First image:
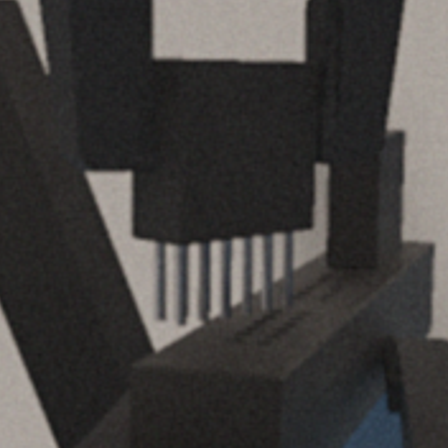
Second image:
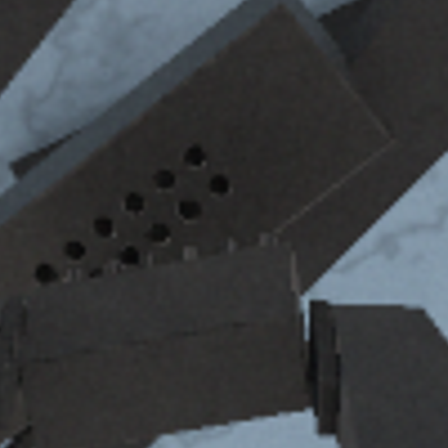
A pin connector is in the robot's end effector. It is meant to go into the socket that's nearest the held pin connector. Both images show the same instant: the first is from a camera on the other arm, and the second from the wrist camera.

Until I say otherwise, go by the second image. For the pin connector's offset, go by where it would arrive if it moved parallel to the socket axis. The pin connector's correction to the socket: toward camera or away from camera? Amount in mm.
Toward camera, 3 mm.
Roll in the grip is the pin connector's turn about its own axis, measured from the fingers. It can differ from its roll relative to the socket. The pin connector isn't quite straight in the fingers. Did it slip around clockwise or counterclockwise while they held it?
It slipped around counterclockwise, 12 degrees.
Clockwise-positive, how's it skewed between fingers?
-12°
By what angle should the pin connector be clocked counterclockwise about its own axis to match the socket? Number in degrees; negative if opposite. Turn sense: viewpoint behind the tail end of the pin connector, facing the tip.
28
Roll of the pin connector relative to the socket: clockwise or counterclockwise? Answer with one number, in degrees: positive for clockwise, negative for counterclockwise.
28
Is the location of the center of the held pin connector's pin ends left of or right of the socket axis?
Right
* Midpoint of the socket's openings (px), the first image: (270, 326)
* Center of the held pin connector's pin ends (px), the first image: (226, 312)
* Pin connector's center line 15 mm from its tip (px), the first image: (226, 185)
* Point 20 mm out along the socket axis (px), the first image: (273, 155)
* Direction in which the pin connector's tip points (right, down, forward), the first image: [-0.02, 0.98, 0.19]
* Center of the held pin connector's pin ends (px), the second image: (174, 275)
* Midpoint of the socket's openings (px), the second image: (131, 231)
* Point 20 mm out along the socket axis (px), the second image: (121, 298)
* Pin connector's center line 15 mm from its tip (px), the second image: (170, 328)
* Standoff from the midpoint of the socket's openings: 1 mm
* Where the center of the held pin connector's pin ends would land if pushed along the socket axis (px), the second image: (174, 271)
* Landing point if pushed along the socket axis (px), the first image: (225, 324)
